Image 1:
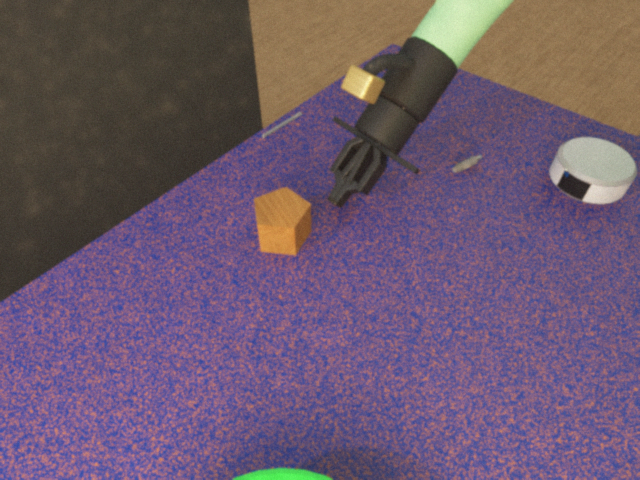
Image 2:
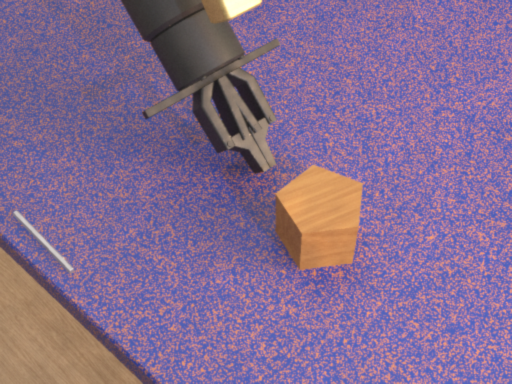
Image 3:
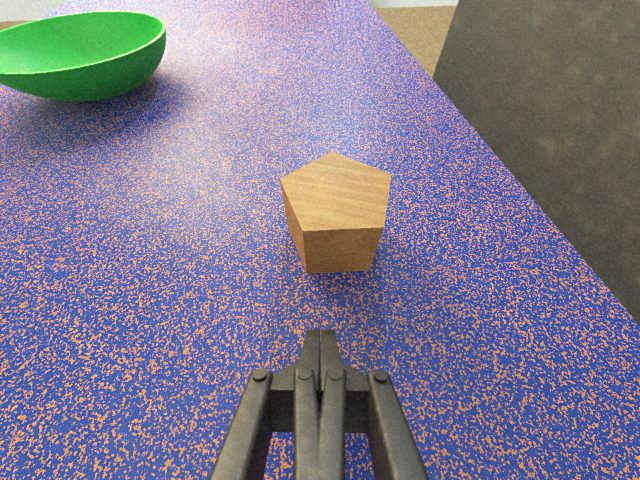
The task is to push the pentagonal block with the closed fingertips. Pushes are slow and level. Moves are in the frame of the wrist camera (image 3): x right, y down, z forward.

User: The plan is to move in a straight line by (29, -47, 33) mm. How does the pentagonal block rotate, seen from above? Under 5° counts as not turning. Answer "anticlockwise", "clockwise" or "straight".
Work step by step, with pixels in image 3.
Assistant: The push goes from (320, 345) to (368, 243).
In image 3, it goes mostly up.
The center of mass is at (335, 216). Projected to the push's height, it's at (334, 229).
The push's line passes right of the center of mass.
Pushing up, right of the center of mass, turns it counterclockwise.
Answer: anticlockwise

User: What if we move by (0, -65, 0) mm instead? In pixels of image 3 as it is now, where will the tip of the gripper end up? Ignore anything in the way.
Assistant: (320, 206)
